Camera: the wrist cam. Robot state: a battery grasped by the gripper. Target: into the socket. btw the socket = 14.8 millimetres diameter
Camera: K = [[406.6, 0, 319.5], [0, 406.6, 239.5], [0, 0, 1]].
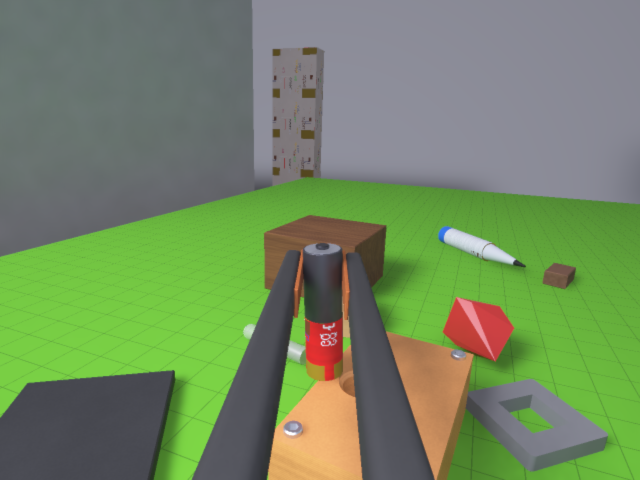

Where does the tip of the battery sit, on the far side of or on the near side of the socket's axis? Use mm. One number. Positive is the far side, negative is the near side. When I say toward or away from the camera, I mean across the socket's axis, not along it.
+5.5

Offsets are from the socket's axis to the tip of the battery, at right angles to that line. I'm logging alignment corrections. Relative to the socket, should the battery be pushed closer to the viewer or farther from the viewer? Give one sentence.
It should be pushed closer to the viewer.

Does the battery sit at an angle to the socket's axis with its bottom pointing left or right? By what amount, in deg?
Right, 2.9 degrees

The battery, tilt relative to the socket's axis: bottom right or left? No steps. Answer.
Right

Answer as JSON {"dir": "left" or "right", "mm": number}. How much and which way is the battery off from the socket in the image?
{"dir": "left", "mm": 14.7}

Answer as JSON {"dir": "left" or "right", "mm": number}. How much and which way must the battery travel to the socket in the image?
{"dir": "right", "mm": 14.7}

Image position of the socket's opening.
(362, 383)

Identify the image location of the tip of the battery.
(324, 370)

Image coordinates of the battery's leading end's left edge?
(306, 370)

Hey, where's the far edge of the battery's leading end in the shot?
(325, 360)

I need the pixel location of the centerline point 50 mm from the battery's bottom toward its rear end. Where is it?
(322, 248)

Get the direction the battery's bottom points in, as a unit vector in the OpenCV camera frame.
[0.02, 0.96, 0.27]

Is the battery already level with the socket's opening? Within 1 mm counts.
Yes

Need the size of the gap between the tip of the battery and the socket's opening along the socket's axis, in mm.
0.5 mm

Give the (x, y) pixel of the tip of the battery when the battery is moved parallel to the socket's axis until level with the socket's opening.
(324, 371)
